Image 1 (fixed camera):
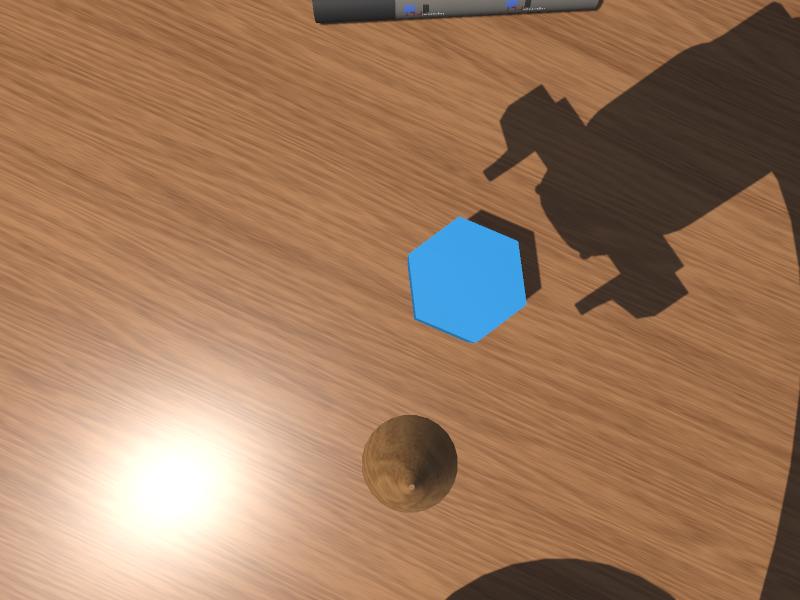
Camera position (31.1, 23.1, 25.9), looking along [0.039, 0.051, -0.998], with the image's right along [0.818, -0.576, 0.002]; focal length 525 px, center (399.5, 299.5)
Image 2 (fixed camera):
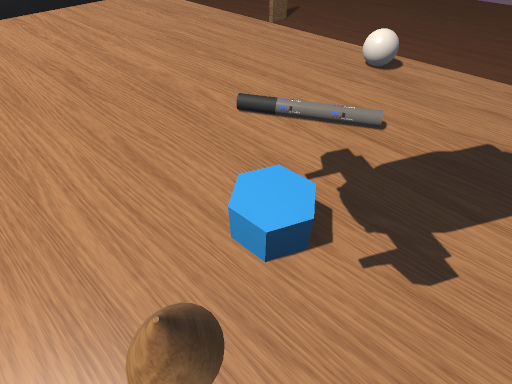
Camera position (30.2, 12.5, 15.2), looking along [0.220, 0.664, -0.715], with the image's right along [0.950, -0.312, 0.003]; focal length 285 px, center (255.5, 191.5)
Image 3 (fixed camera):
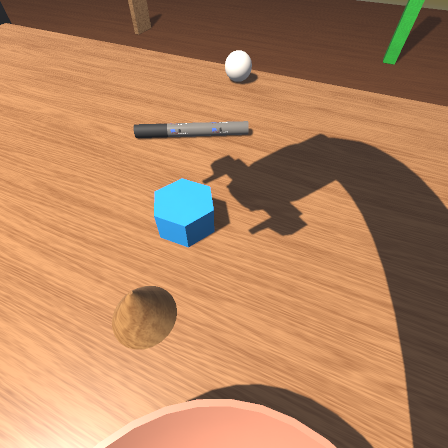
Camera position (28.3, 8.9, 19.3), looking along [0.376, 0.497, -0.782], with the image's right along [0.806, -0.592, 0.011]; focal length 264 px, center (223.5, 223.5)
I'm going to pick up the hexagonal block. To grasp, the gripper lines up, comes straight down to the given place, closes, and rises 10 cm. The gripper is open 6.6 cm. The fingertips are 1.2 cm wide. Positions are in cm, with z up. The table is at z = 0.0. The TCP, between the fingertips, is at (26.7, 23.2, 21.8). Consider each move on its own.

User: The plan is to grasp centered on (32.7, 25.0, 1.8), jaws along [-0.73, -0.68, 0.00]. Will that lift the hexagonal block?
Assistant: No

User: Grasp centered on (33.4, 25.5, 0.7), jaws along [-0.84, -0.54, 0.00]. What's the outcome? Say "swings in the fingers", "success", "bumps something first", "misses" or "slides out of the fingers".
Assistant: slides out of the fingers

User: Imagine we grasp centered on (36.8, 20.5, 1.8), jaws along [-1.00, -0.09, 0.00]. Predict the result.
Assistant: A finger catches its edge, and pushes it aside.

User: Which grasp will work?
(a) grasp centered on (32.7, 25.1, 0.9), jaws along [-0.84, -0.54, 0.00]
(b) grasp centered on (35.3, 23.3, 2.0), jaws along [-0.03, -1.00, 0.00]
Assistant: (b)
